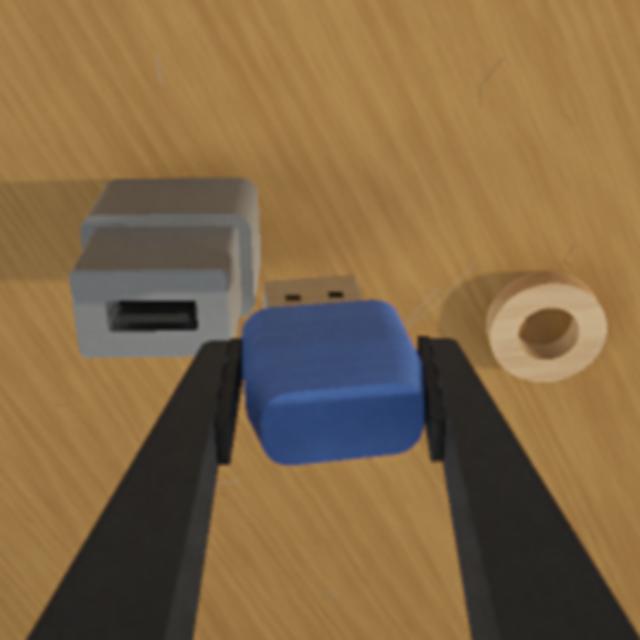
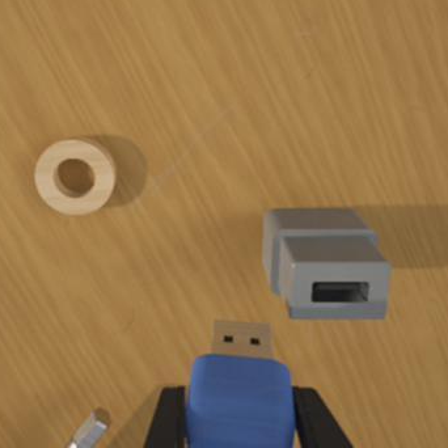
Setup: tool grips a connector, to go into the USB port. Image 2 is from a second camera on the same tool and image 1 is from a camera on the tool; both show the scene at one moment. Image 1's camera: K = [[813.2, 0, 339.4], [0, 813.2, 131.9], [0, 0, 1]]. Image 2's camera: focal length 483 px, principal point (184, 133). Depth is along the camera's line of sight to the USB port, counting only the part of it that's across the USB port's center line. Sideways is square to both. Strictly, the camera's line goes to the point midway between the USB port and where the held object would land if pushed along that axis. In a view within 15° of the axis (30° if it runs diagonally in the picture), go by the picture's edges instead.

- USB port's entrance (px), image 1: (152, 316)
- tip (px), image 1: (309, 293)
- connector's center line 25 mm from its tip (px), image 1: (337, 399)
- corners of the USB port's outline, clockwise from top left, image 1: (104, 300), (196, 299), (198, 331), (108, 332)
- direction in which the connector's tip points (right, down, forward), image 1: [-0.15, -0.24, 0.96]
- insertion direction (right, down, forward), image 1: [-0.02, -0.36, 0.93]
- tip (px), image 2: (241, 329)
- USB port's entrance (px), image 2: (340, 292)
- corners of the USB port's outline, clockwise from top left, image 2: (312, 281), (369, 281), (367, 302), (310, 302)
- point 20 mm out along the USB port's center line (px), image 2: (375, 353)
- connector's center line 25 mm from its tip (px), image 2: (238, 436)
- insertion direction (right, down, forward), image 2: [0.00, -0.23, 0.97]
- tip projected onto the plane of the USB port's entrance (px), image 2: (239, 317)
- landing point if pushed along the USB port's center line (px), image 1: (310, 275)
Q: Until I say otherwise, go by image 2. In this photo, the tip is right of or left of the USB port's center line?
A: left
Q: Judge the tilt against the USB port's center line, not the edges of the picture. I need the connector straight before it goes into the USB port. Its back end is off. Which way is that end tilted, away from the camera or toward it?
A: Away from the camera.
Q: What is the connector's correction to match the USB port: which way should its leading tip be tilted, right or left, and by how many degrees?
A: Left, 9 degrees
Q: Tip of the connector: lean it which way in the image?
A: Left
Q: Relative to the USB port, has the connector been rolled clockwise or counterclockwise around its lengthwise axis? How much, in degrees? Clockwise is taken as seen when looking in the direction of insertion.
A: 0°
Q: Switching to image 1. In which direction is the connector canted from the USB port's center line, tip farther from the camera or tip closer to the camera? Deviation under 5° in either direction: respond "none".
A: farther
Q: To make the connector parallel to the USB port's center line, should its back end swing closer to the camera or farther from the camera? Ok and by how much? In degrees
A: farther, 8°
